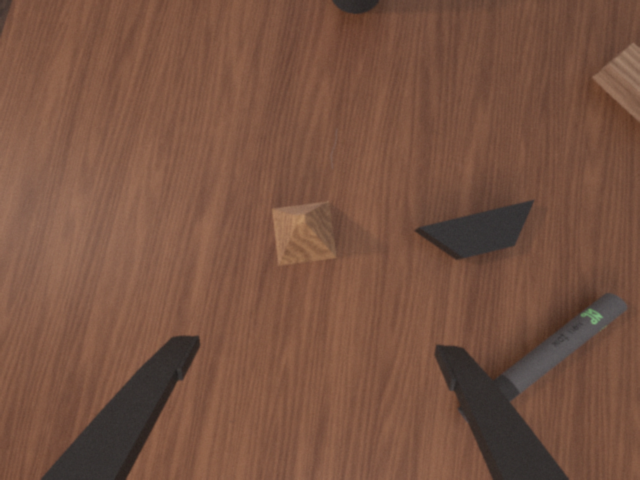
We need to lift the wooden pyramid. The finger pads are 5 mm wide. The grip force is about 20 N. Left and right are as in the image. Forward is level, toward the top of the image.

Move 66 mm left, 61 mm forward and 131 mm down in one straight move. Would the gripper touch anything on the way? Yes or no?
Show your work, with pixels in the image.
Path of the gripper's tip: (317, 344) to (231, 236)
Height above the table: 136 mm to 5 mm
After 134 mm, a finger hits the wooden pyramid at (301, 244).
Answer: Yes
